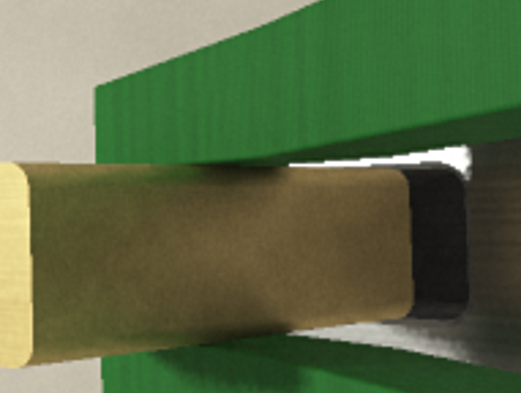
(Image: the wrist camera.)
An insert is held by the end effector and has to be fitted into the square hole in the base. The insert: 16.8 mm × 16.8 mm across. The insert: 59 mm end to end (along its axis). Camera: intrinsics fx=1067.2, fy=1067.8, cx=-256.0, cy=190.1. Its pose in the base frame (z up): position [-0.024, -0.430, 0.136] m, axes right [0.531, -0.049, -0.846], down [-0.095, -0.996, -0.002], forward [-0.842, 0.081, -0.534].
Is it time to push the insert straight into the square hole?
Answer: Yes. It's lined up and straight, so guide it straight in.
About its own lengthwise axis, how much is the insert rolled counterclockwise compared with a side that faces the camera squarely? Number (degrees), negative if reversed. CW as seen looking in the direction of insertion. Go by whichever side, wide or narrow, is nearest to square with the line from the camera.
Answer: -3
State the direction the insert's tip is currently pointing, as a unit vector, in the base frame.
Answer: [0.00, 0.01, -1.00]
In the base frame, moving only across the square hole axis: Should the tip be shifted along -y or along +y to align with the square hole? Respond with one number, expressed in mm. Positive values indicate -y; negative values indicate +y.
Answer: 0.4
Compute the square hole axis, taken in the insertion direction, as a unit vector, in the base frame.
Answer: [0.00, 0.00, -1.00]
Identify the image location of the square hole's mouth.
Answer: (382, 243)
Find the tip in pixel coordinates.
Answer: (334, 243)
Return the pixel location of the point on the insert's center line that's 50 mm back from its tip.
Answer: (31, 259)
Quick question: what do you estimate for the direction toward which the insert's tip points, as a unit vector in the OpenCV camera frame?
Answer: [0.85, 0.00, 0.53]
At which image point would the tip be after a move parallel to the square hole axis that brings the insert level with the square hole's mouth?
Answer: (384, 240)
